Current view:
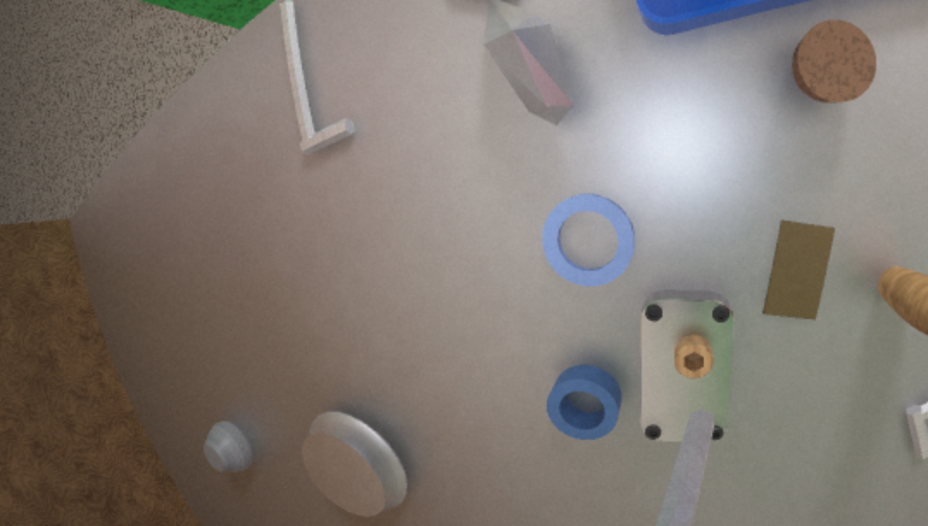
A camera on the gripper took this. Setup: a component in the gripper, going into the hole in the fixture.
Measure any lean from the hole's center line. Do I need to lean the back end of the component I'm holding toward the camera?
Yes.

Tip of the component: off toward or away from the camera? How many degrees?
Toward, 4°

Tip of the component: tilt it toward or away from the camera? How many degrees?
Away, 4°

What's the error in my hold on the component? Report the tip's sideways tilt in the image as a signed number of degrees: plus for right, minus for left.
11°

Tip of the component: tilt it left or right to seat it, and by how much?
Left by 11°

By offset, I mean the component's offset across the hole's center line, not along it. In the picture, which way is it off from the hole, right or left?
right

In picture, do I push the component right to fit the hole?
No
